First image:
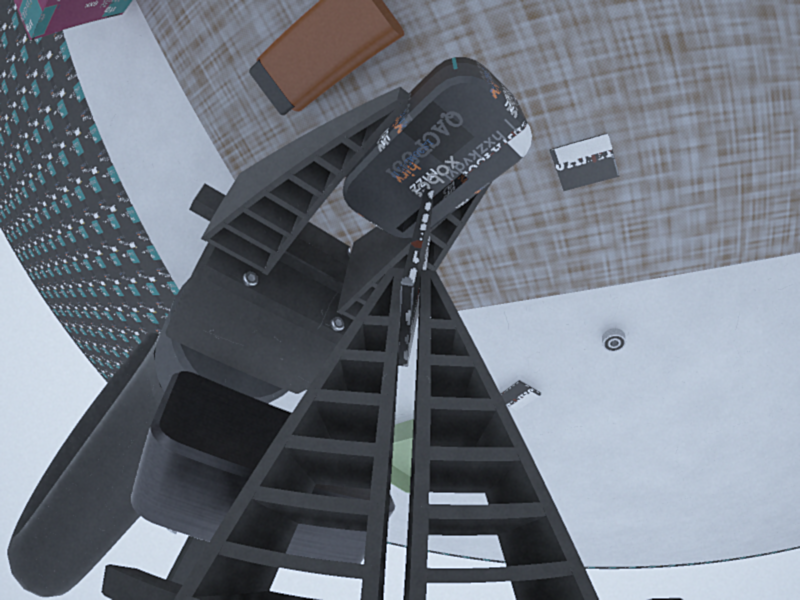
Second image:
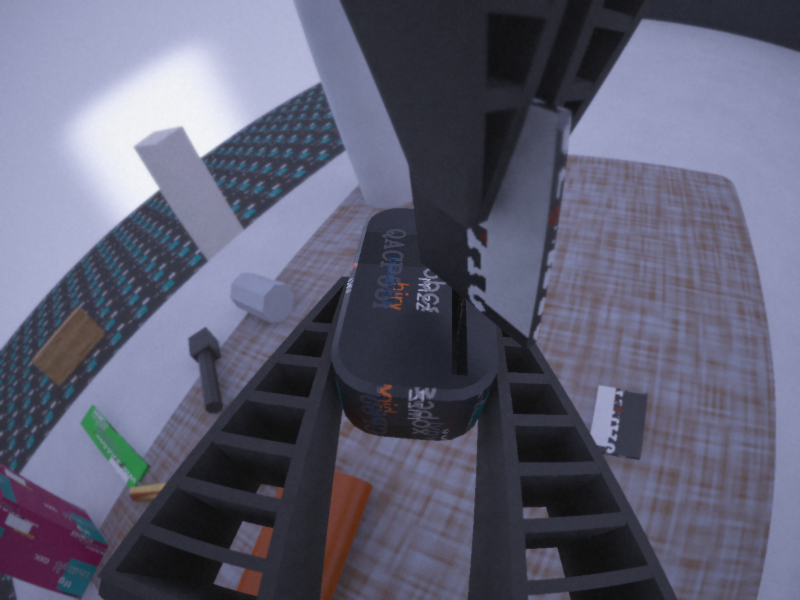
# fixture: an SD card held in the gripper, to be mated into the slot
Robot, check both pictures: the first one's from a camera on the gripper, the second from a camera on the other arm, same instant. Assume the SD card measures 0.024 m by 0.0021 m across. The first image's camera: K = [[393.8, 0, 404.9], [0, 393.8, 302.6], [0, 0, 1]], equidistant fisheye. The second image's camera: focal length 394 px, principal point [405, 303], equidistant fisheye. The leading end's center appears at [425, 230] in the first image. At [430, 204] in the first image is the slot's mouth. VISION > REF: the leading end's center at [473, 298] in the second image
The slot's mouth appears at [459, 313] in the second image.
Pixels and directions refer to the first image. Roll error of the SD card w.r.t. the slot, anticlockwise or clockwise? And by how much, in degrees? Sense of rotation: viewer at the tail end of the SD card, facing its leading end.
40° anticlockwise
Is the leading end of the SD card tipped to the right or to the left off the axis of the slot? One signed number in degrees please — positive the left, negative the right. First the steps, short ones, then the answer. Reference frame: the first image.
Leading end at [425, 230]
30 mm back along its center line: [406, 322]
If it were straight, that would be at [423, 333]
The difference has a component of 16.7 px to the left
At about 5.21 px/mm, that's 16.7 / 5.21 = 3.2 mm
Its tail end leans asin(3.2 / 30) = 6° that way, so its leading end points to the right
Answer: -6
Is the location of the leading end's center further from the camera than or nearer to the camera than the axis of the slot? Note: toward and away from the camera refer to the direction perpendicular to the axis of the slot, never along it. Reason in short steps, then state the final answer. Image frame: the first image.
The first image: leading end at [425, 230], slot at [430, 204]
The second image: leading end at [473, 298], slot at [459, 313]
Let g be the gap along the axis, d the offset away from the first image's camera, and s the offset to the right in the first image
s ≈ -1.0 mm
In the first image it looks 6.5 mm out along the axis: 0.61 g + 0.8 d + 0.01 s = 6.5
In the second image it looks 2.6 mm out along the axis: 0.67 g - 0.46 d + 0.58 s = 2.6
Solving: g = 6.8 mm, d = 3.0 mm
Answer: further
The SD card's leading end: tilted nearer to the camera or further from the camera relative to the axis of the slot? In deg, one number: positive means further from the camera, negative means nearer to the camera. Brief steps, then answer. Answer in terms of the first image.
Leading end at [425, 230]
30 mm back along its center line: [406, 322]
If it were straight, that would be at [423, 333]
The difference has a component of 8.5 px nearer to the camera
At about 2.97 px/mm, that's 8.5 / 2.97 = 2.9 mm
Its tail end leans asin(2.9 / 30) = 6° that way, so its leading end points further from the camera
Answer: 6
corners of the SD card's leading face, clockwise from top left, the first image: [424, 187], [434, 188], [426, 268], [418, 266]
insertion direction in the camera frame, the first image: [0.05, -0.78, 0.62]
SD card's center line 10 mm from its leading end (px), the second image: [473, 247]
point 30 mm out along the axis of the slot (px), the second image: [487, 147]
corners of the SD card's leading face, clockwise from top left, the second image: [420, 263], [430, 257], [536, 342], [525, 350]
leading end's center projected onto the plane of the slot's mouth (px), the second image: [466, 327]
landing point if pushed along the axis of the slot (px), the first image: [426, 213]
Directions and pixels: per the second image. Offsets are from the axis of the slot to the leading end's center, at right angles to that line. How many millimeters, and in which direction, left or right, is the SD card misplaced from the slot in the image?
1.7 mm, right
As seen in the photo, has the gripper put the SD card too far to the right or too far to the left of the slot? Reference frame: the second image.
It has put it too far to the right.
